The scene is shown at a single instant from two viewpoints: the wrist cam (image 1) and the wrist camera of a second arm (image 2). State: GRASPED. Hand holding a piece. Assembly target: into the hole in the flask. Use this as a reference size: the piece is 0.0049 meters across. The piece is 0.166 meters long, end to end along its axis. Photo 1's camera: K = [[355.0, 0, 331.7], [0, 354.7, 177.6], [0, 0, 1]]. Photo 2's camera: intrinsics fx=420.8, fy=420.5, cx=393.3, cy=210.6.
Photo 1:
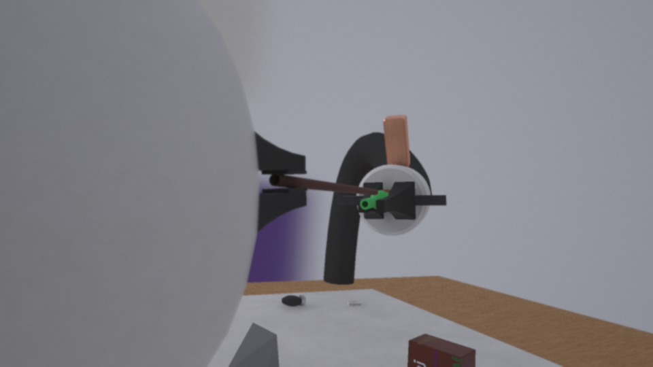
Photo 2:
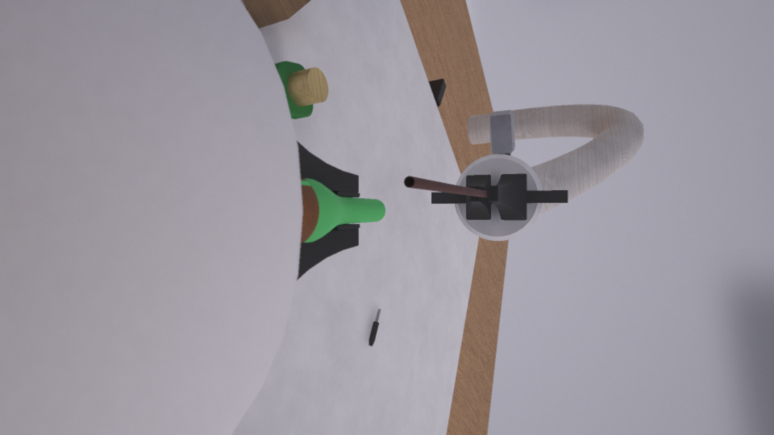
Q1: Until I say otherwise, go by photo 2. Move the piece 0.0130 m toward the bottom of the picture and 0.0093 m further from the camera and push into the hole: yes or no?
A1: No. Swing the piece's rear end 4 deg further from the camera, pivoting on its tip. Then make that move, and guide it straight in.
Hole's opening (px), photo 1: [365, 204]
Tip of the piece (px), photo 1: [375, 192]
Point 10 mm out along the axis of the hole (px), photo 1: [361, 205]
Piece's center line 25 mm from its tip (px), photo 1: [367, 191]
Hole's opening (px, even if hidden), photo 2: [375, 210]
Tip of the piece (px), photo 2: [409, 181]
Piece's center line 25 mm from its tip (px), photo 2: [428, 185]
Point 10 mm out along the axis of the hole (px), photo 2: [384, 210]
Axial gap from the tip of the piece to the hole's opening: 0.0116 m
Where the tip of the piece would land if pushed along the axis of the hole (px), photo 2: [400, 179]
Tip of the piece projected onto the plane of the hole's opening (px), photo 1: [378, 191]
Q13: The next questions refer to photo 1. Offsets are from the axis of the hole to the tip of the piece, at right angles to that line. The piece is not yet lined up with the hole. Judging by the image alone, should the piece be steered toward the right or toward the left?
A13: Toward the left
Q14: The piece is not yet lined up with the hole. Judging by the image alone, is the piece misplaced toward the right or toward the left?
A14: Toward the right
